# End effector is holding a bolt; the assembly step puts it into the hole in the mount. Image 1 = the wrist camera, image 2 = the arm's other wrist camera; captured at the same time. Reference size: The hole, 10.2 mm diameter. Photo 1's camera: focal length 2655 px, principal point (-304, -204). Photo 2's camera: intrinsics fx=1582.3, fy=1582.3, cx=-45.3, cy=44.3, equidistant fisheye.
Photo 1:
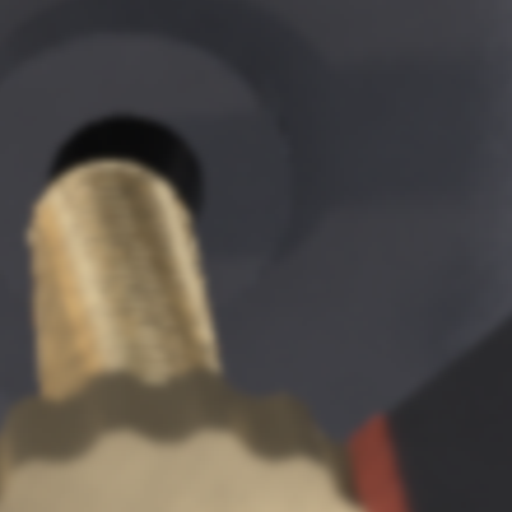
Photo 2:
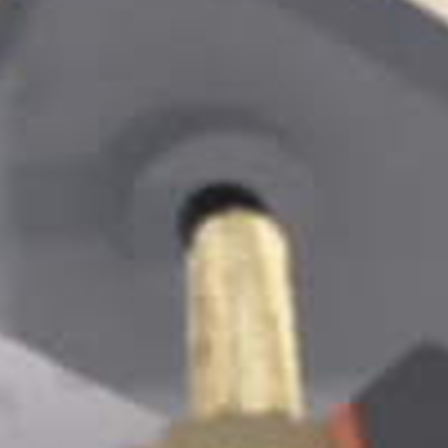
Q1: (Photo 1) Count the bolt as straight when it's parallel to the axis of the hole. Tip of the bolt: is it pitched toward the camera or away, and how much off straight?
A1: Away, 3°
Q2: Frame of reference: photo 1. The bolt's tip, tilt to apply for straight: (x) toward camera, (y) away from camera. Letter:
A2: x
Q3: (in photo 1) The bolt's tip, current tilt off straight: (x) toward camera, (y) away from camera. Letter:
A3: y
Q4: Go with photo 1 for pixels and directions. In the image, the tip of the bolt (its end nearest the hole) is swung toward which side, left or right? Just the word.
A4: left
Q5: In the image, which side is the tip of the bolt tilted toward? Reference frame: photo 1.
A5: Left
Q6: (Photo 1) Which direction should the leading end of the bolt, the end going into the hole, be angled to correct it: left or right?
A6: right
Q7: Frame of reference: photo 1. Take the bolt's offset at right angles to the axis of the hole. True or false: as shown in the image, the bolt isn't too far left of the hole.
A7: False
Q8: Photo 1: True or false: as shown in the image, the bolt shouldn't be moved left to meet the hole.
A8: True
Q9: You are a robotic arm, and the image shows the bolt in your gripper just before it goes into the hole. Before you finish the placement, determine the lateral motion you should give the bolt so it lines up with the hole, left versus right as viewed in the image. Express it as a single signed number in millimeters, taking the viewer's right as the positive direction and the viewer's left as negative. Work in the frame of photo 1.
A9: +1.0 mm
